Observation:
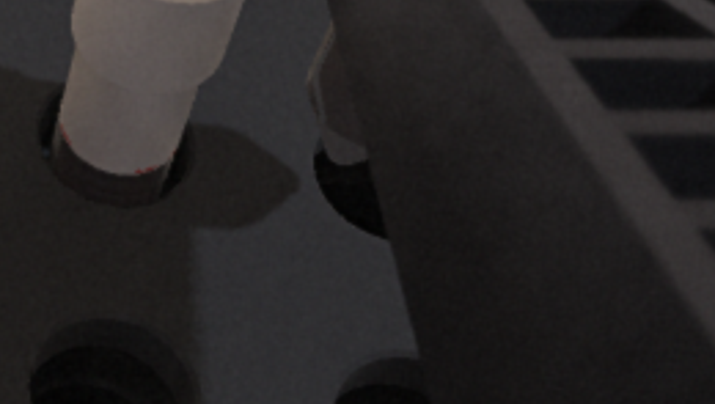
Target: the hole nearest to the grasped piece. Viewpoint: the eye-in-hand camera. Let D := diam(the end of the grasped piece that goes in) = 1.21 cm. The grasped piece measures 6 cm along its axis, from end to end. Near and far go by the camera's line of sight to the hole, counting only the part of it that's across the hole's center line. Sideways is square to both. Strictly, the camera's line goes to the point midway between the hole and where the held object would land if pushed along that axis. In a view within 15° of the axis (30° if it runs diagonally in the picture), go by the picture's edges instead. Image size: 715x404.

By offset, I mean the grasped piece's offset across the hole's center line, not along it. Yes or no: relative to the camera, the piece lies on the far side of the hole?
No
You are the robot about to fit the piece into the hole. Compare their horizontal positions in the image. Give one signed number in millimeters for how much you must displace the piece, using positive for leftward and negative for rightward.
-5 mm
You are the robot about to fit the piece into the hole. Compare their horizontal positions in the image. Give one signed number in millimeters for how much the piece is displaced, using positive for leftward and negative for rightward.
+5 mm
